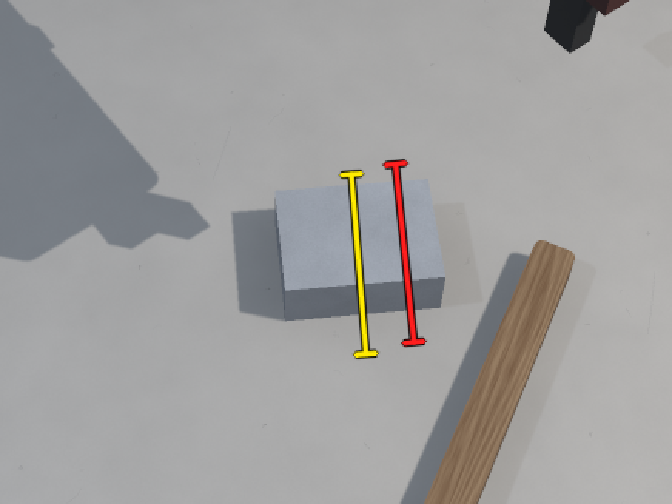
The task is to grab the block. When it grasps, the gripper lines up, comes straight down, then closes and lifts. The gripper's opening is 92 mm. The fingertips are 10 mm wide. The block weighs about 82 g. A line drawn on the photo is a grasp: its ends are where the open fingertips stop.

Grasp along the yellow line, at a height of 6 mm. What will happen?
It's held firmly, and lifts cleanly.
